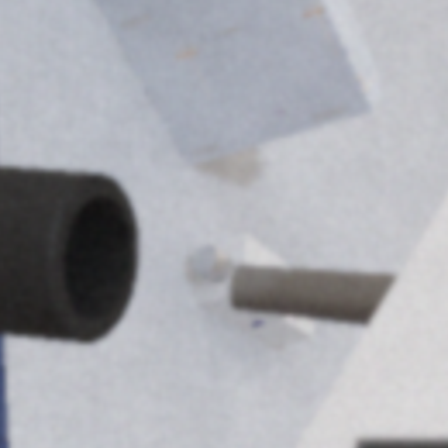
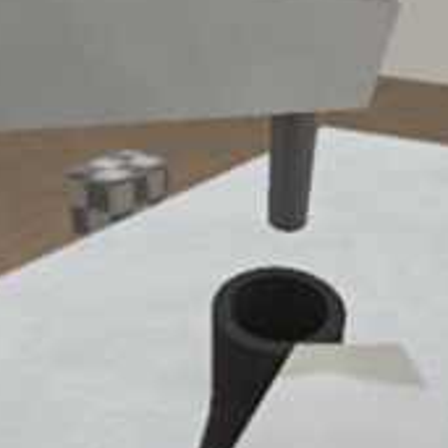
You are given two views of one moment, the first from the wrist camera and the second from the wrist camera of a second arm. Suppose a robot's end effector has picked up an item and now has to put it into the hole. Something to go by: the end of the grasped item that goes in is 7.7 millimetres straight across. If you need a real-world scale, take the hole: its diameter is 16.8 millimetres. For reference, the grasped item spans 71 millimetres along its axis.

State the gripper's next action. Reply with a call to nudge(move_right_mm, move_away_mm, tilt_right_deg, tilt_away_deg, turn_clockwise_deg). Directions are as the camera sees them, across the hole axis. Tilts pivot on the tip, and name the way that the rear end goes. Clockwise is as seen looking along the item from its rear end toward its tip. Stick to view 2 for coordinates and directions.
nudge(-0.2, 2.2, 0, 0, 0)

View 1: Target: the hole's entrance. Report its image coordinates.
x=99, y=259

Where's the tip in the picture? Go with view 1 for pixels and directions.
x=239, y=287

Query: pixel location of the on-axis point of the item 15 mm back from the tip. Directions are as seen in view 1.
x=350, y=297

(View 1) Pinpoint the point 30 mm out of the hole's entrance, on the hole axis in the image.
x=316, y=278

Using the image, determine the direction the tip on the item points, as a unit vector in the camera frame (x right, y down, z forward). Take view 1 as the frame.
[-0.98, -0.09, 0.18]

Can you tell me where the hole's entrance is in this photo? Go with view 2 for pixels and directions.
x=279, y=308

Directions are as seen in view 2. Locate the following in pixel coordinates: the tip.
x=287, y=220

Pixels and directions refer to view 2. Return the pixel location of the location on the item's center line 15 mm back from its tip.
x=293, y=133

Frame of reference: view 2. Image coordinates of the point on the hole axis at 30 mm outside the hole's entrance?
x=290, y=151

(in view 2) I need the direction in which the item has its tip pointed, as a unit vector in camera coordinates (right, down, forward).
[-0.09, 0.65, 0.76]

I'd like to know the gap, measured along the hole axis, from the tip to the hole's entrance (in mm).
19.4 mm

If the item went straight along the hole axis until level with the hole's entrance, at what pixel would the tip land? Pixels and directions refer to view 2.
x=280, y=316

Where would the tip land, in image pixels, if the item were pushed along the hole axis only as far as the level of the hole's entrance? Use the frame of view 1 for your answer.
x=101, y=274

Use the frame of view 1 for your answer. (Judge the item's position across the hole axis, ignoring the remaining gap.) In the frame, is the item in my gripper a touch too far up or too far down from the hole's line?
down

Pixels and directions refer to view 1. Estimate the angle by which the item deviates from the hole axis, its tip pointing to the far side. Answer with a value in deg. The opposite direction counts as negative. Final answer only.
0
